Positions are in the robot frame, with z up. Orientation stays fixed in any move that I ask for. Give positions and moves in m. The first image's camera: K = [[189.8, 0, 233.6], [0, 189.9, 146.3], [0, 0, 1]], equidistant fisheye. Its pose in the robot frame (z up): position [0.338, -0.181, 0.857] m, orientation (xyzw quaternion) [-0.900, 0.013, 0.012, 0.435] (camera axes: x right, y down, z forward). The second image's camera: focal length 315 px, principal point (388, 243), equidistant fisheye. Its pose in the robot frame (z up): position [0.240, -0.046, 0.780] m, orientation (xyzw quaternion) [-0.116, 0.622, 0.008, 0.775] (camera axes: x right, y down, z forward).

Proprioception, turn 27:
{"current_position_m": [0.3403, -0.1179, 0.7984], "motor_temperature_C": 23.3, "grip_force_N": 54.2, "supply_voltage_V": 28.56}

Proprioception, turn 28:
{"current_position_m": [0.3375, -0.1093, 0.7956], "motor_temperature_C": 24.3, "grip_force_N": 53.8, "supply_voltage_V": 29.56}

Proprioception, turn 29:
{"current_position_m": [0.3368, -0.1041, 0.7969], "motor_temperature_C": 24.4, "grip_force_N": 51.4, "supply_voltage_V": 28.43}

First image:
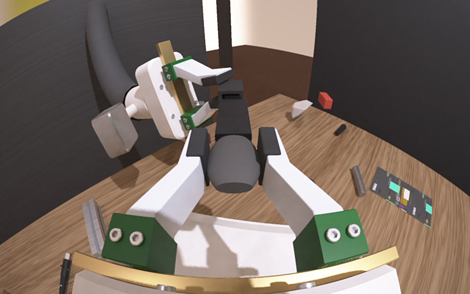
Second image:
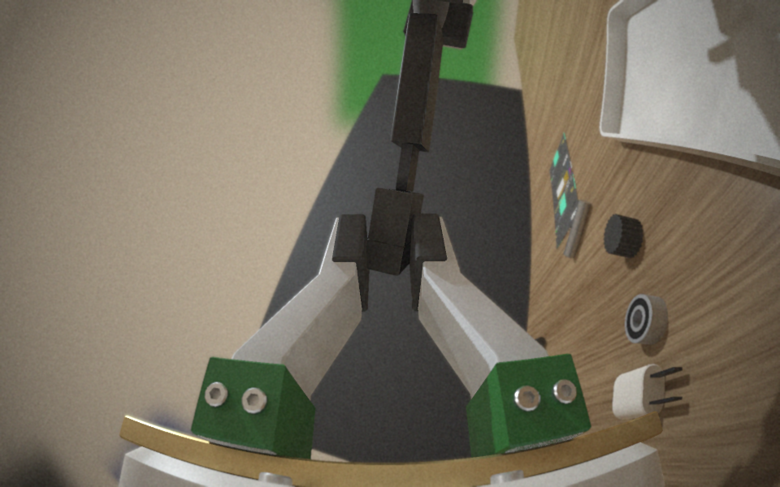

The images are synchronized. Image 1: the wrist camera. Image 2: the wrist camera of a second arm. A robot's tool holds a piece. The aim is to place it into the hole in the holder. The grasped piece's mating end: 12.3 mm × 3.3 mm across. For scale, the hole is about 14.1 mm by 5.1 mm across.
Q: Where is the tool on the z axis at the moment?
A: 0.7969
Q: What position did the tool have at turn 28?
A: [0.3375, -0.1093, 0.7956]
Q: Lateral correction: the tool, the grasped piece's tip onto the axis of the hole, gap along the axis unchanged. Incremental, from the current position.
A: [-0.0017, 0.0000, 0.0005]
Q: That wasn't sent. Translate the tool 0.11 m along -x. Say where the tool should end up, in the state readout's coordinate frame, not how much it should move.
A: [0.2268, -0.1041, 0.7969]
